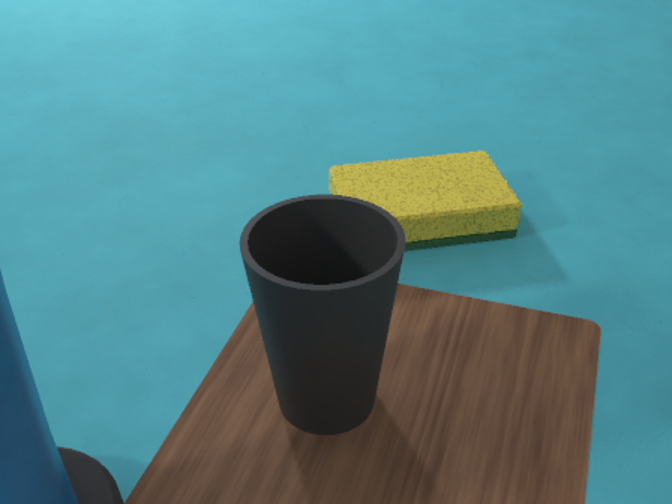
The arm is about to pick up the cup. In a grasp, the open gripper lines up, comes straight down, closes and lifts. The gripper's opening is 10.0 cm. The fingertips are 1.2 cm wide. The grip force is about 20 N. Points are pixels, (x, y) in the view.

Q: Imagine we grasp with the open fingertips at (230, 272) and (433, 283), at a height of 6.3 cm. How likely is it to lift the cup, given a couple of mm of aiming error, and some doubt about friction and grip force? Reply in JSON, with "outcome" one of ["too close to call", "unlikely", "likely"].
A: {"outcome": "too close to call"}
